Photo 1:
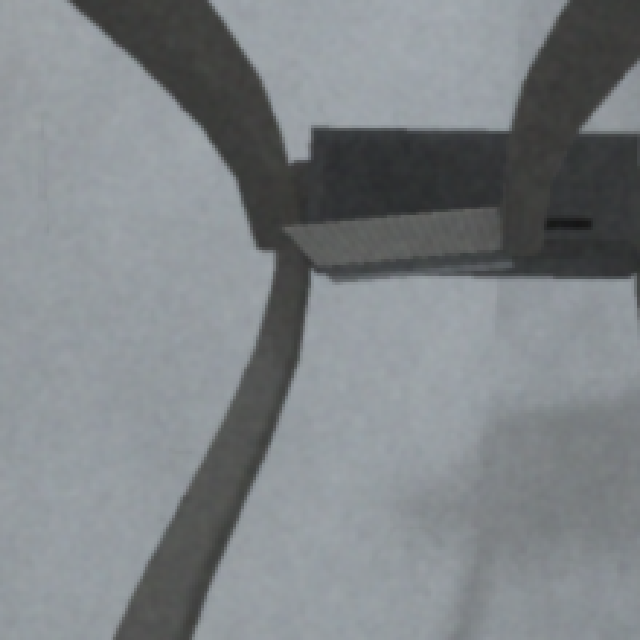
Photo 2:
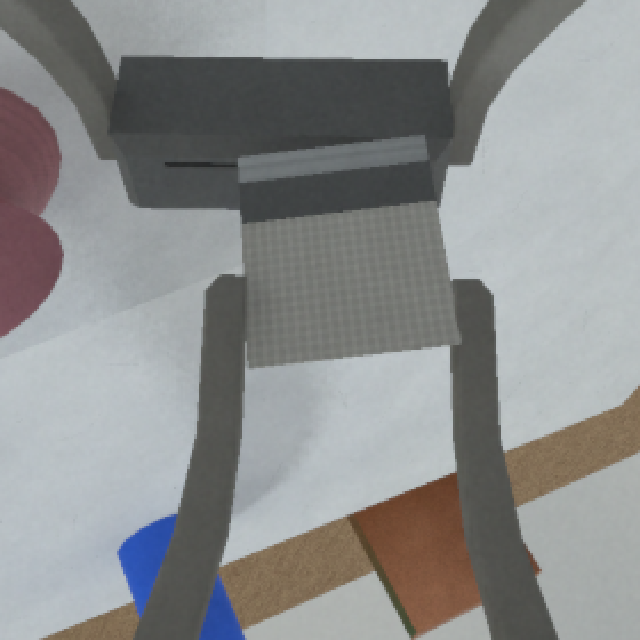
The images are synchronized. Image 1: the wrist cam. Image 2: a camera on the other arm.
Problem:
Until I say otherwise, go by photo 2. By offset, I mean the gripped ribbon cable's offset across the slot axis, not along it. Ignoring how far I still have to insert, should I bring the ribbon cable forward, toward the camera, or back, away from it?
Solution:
I should bring it back.
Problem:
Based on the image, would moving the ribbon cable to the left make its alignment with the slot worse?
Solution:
No
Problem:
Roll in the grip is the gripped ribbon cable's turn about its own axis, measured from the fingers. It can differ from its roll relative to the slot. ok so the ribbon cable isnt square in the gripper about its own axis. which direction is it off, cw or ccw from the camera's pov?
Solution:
ccw
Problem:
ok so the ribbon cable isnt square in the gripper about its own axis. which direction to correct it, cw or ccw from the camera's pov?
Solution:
cw
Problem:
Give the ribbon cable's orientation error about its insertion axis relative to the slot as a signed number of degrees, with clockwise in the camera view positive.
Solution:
-5°
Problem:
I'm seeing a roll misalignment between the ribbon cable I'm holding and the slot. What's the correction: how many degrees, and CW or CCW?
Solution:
5° CW
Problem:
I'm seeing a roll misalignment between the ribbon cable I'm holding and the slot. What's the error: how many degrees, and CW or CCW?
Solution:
5° CCW
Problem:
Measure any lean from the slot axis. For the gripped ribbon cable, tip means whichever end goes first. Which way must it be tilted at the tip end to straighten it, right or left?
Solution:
right
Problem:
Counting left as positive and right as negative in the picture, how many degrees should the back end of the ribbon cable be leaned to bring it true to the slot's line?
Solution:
6°
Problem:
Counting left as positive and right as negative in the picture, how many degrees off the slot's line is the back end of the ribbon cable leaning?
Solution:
-6°
